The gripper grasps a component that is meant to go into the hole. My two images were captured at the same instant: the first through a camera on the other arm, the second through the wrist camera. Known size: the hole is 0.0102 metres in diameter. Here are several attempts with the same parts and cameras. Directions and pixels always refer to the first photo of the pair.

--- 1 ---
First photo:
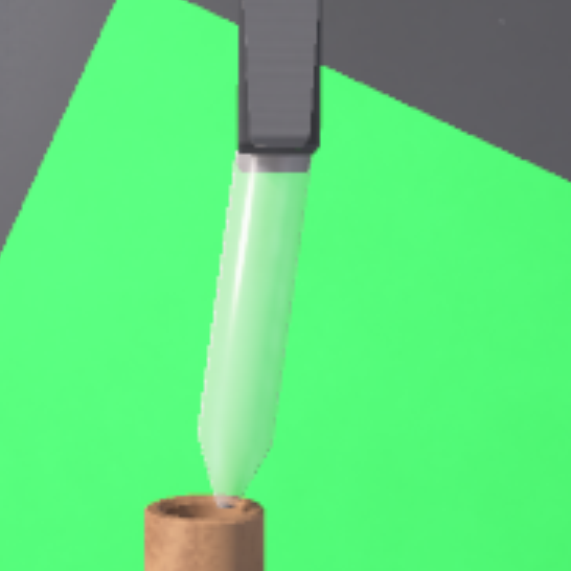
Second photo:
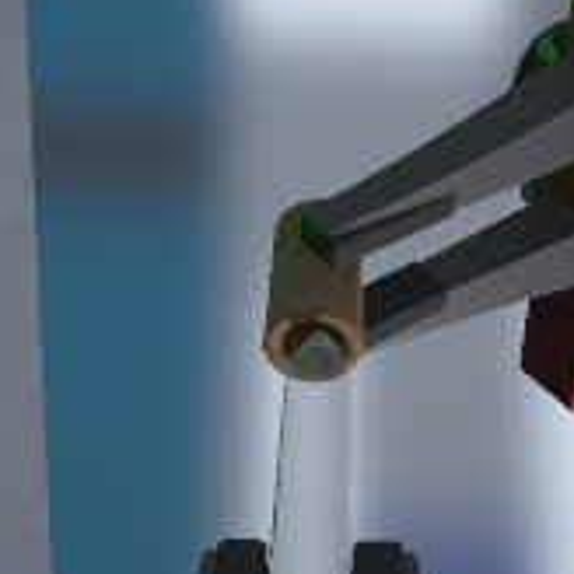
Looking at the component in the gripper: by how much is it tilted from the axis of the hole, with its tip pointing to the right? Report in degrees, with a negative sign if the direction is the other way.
-8
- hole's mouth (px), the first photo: (204, 506)
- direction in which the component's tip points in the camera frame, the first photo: [-0.14, 0.99, 0.00]

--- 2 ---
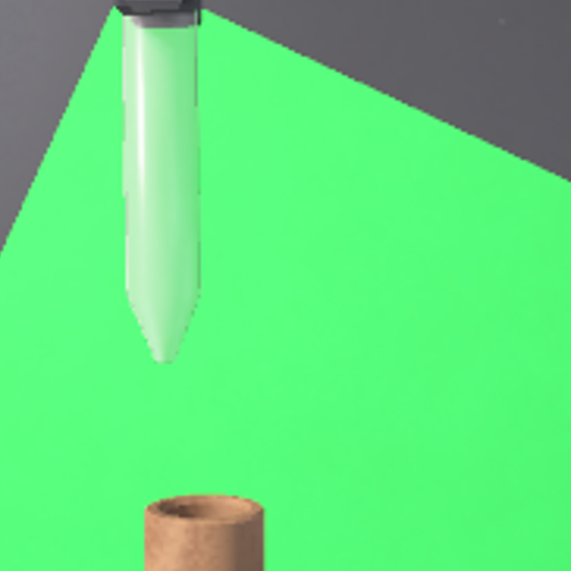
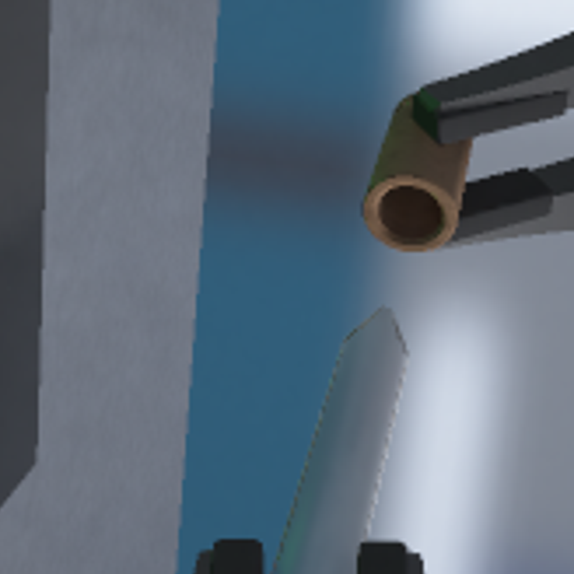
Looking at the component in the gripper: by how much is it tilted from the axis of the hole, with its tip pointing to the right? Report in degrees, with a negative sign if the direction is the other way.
1
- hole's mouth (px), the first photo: (204, 506)
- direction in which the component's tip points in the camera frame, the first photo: [0.02, 1.00, -0.01]

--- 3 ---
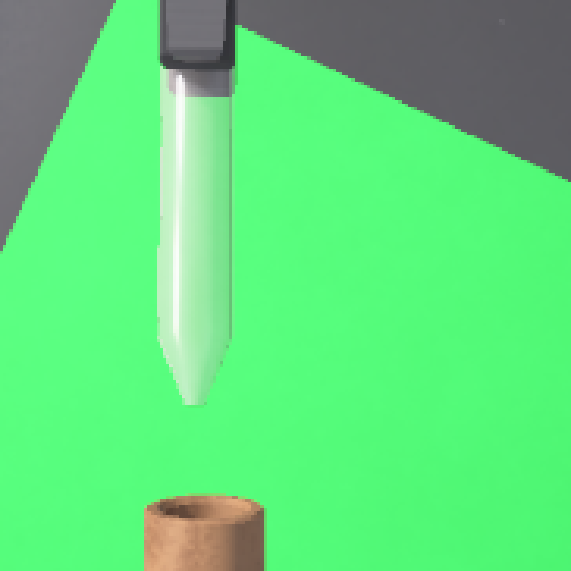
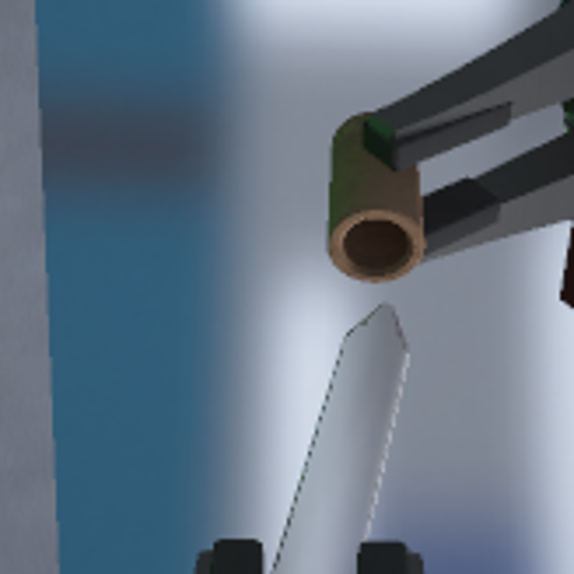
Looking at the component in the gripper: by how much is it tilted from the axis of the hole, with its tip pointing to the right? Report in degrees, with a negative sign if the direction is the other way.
0
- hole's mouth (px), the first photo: (204, 506)
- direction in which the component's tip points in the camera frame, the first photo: [0.00, 0.98, -0.20]

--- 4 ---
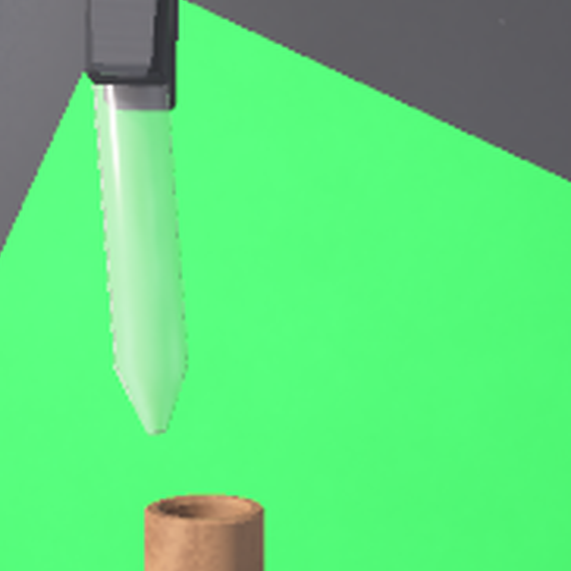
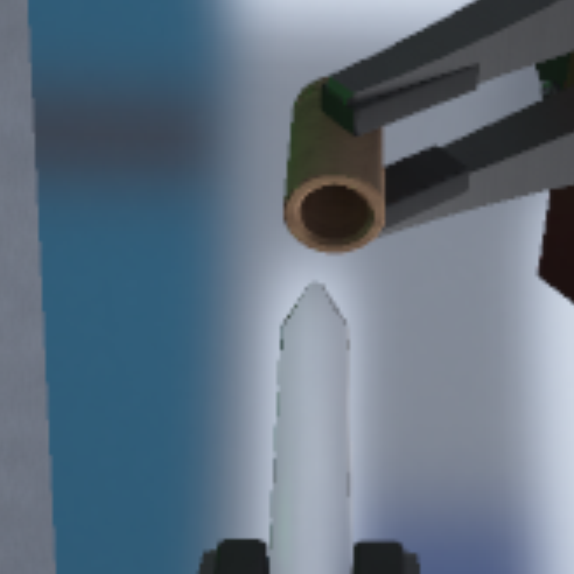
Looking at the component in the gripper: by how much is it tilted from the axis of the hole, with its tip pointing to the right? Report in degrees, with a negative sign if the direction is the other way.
4
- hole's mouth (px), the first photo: (204, 506)
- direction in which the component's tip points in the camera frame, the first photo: [0.07, 1.00, 0.02]

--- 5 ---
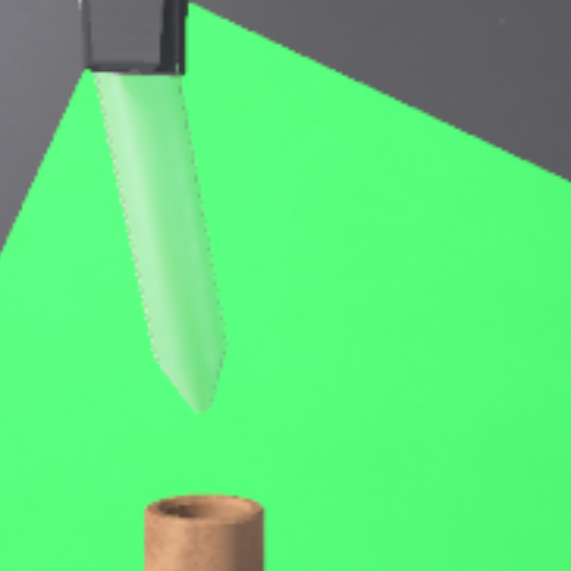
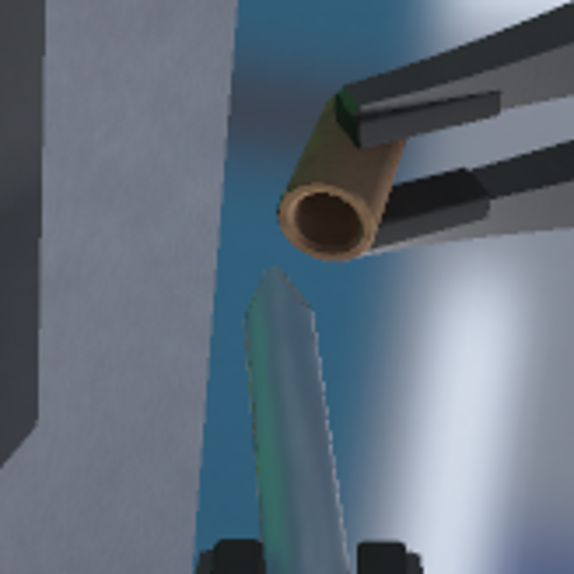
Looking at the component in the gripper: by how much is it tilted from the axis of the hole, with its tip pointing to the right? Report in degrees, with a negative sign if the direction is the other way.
10
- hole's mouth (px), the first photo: (204, 506)
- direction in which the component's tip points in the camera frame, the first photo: [0.16, 0.92, 0.35]
